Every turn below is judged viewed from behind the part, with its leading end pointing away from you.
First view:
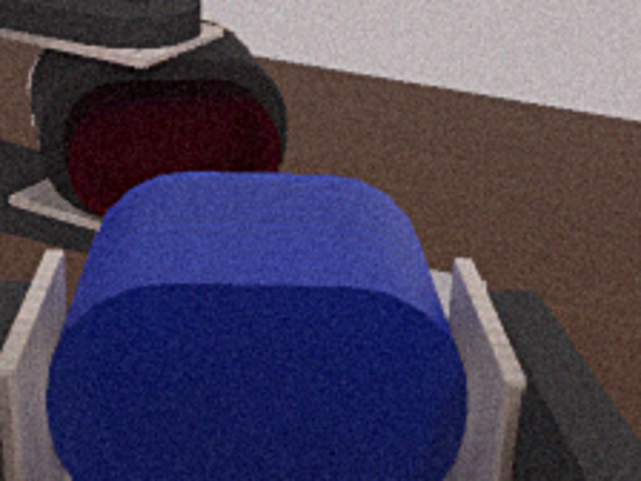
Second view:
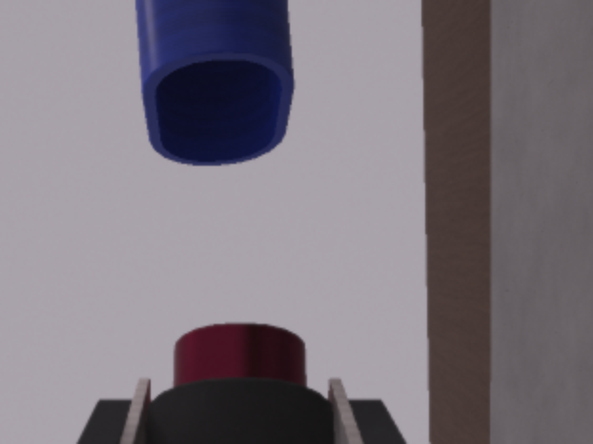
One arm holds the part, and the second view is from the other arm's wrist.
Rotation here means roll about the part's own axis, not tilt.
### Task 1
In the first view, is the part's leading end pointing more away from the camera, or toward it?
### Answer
Away
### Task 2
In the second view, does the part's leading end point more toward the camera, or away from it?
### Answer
Toward
